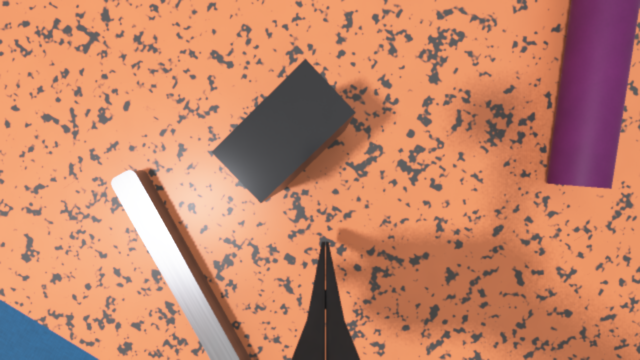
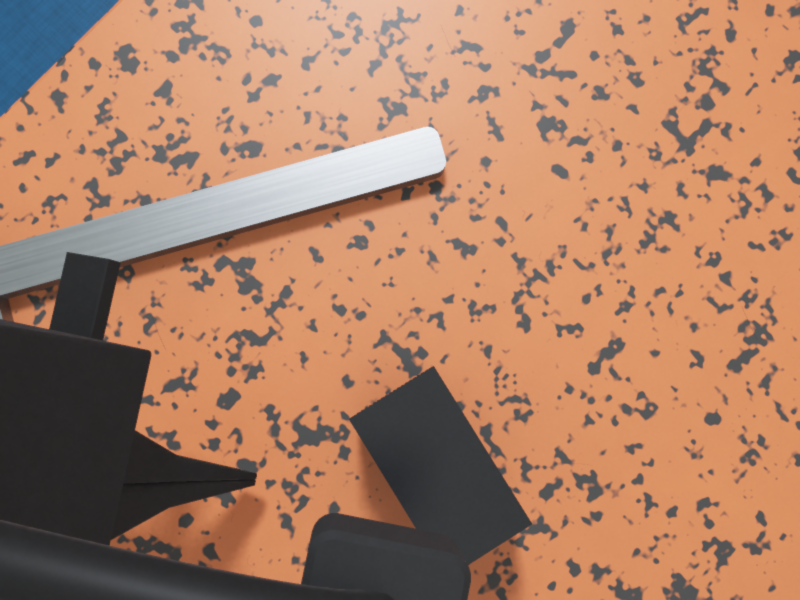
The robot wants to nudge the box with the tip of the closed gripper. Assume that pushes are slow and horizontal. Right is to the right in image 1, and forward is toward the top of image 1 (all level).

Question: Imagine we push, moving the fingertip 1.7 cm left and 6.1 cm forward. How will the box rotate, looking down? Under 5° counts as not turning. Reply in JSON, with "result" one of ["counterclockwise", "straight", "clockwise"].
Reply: {"result": "straight"}

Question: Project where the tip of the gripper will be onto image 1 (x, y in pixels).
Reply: (299, 153)

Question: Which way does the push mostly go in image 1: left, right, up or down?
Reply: up

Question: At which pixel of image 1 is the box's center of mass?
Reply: (291, 139)
